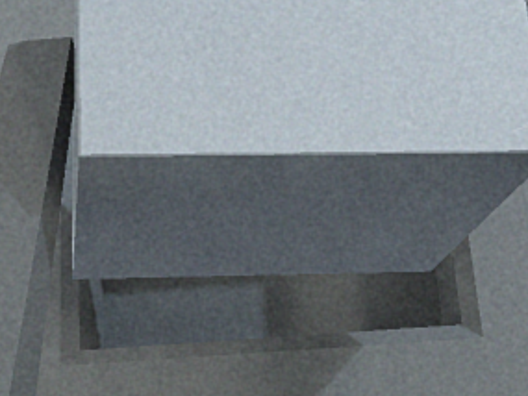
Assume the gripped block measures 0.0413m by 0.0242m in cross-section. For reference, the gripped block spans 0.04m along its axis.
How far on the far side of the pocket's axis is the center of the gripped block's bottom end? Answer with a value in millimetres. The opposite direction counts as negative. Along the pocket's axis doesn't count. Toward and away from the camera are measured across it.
2
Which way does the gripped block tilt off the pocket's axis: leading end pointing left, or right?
Left
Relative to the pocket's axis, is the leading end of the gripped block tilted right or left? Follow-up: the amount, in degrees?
11° left
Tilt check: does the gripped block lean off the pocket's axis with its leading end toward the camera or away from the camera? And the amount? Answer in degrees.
1° toward
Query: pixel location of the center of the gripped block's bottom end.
[247, 174]
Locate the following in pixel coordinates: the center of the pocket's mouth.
[260, 214]
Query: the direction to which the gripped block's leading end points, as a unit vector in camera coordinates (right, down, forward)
[-0.11, 0.47, 0.88]
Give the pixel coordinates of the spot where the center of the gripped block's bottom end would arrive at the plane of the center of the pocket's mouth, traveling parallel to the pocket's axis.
[251, 197]
